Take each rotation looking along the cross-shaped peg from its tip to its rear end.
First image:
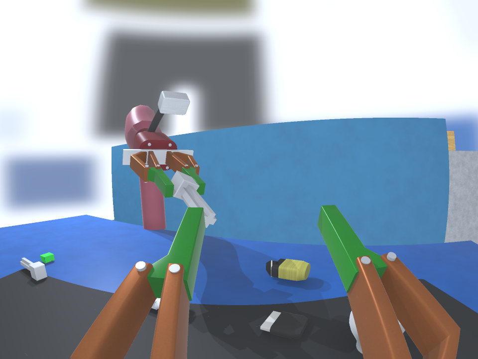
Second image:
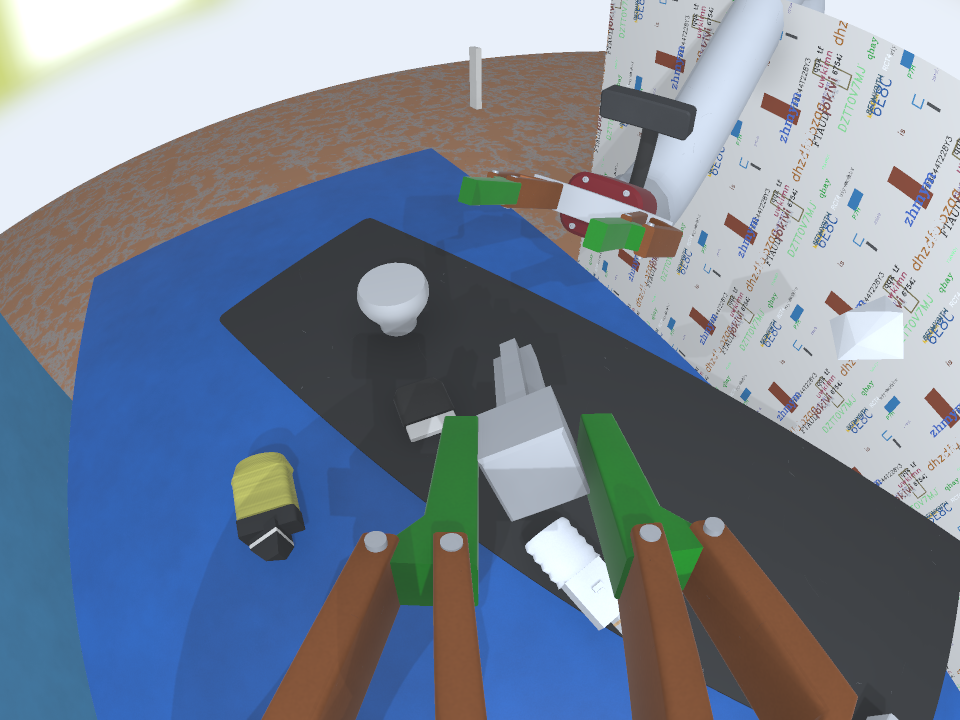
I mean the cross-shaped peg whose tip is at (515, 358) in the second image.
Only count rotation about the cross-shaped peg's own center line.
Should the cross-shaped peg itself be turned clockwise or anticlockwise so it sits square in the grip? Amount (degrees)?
24° anticlockwise
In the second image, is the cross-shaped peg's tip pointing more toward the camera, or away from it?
Away
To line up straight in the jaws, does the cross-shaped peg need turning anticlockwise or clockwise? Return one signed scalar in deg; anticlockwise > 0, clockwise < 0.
+24
